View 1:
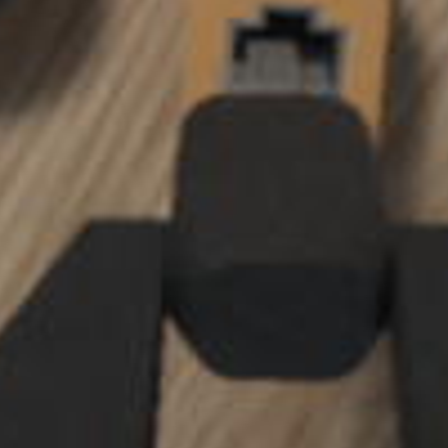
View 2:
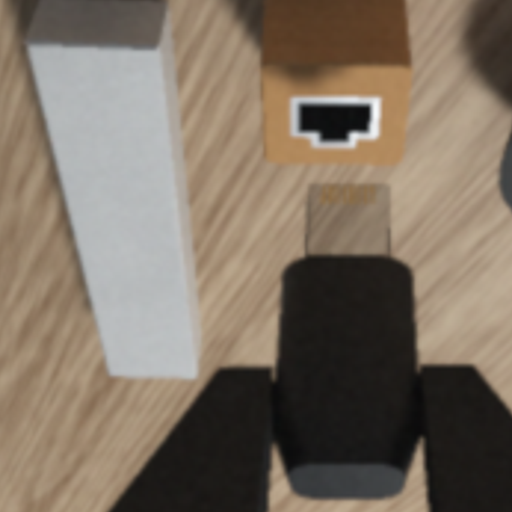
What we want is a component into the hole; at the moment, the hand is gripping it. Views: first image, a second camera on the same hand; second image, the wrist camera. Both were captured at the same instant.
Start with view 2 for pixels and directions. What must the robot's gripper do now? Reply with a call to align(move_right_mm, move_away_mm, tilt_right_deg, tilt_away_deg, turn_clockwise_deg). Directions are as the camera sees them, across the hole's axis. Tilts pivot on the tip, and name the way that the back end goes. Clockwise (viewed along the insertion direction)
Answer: align(-2.0, -1.8, 1, 0, 2)
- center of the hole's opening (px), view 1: [285, 57]
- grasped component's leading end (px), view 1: [269, 92]
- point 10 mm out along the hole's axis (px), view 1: [287, 91]
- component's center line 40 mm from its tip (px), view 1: [281, 300]
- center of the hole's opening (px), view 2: [334, 117]
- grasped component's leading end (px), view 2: [348, 197]
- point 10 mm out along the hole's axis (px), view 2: [334, 164]
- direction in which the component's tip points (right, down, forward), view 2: [0.01, -0.73, 0.68]
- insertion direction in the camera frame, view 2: [0.00, -0.73, 0.68]
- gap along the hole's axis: 15 mm
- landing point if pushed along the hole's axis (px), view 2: [347, 126]
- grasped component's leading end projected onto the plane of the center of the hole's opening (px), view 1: [268, 41]
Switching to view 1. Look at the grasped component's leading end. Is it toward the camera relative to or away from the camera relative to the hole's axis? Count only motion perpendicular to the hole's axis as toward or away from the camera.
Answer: toward
